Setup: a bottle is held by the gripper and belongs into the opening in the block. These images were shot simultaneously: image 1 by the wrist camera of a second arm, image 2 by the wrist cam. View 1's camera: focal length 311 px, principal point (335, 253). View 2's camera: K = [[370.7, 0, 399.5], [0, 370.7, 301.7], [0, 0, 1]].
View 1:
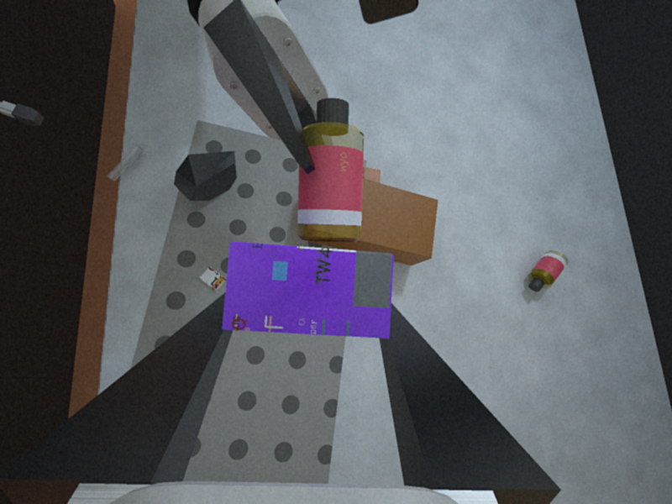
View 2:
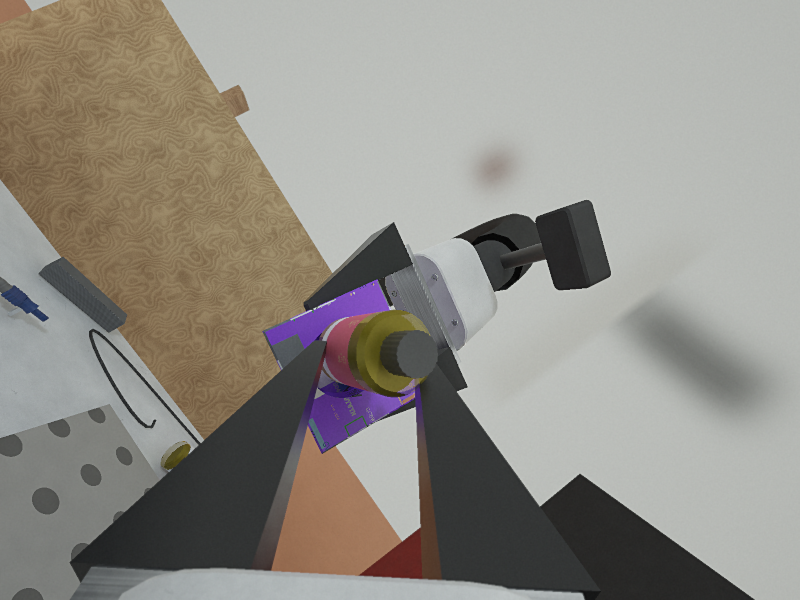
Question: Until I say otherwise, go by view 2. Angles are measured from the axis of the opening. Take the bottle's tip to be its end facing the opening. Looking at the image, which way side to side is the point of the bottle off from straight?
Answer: Left

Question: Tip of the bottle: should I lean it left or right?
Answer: Right.

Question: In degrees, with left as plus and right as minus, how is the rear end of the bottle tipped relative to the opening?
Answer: -9°

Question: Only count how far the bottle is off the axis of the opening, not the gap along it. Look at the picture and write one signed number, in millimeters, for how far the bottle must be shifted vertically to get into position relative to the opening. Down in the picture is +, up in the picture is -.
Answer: +5.3 mm
